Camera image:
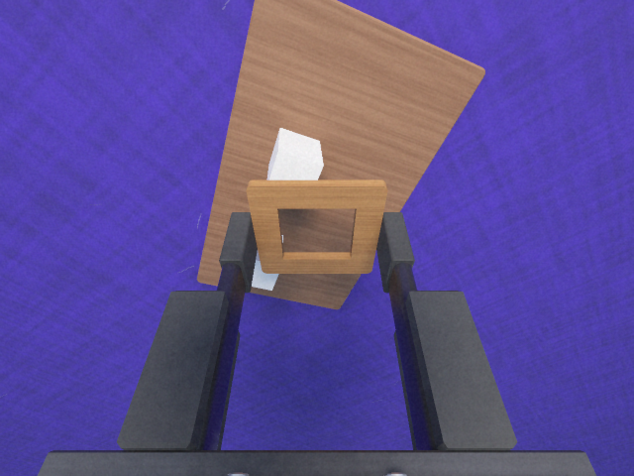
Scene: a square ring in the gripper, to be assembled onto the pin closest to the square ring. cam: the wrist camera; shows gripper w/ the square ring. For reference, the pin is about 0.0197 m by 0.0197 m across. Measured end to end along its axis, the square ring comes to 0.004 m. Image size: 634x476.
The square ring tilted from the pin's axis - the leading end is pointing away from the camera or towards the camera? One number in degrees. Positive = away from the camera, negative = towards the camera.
-7.9

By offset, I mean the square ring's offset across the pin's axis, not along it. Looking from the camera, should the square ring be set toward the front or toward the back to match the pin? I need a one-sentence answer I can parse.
It should be set toward the front.

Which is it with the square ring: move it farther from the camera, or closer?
Move it closer to the camera, 16.9 mm.

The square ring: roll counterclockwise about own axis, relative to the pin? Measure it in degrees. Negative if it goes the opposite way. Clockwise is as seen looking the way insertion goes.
20.6

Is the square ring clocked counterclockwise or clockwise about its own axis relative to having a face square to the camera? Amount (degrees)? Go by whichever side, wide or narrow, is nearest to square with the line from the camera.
0.0°

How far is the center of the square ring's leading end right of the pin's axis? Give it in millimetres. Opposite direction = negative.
8.7

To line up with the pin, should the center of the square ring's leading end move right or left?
Left
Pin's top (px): (293, 178)
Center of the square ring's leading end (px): (316, 228)
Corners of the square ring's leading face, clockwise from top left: (246, 179), (387, 179), (370, 266), (263, 266)
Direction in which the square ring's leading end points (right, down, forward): [0.00, -0.73, 0.69]
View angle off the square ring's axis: 45.1°
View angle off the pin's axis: 28.5°
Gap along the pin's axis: 14.0 mm
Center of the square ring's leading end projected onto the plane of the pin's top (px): (315, 210)
